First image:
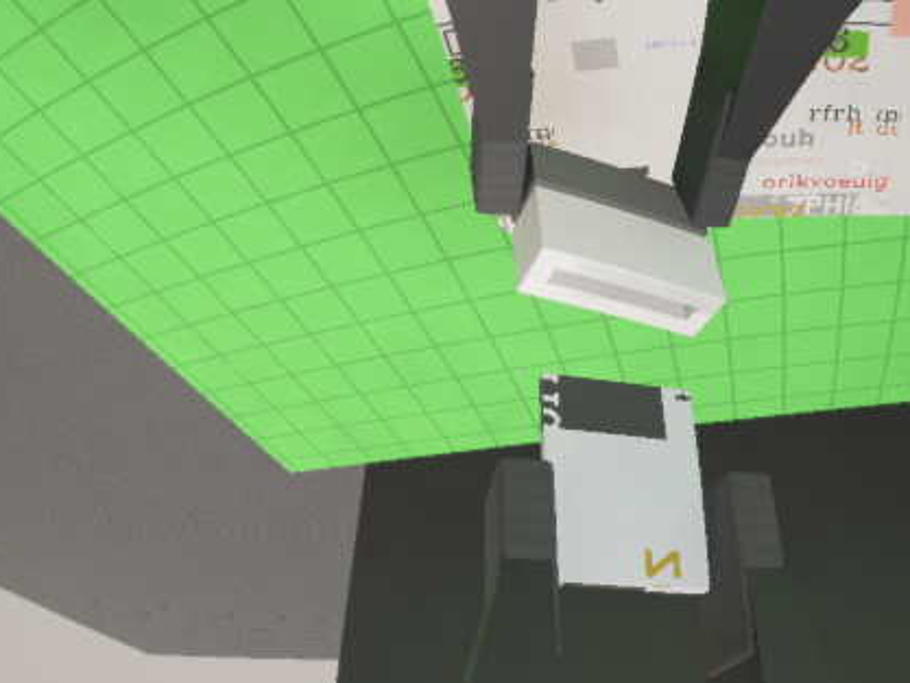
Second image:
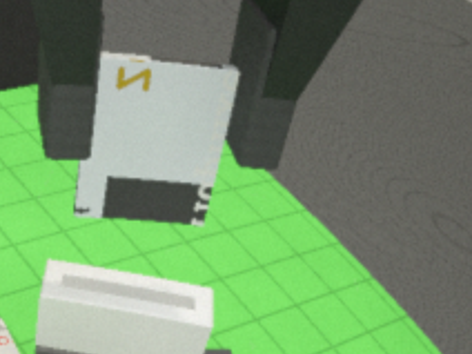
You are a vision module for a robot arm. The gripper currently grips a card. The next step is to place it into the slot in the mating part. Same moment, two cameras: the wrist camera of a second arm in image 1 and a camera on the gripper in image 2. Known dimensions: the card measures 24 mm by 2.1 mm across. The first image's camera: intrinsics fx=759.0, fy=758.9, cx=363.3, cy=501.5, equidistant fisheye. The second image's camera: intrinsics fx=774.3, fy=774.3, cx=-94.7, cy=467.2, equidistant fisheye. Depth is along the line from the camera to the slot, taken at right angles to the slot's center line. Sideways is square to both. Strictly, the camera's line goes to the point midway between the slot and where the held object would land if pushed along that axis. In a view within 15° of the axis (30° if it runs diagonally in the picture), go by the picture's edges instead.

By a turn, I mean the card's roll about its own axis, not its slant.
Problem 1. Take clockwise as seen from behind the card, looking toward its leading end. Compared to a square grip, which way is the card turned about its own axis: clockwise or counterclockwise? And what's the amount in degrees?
3 deg clockwise
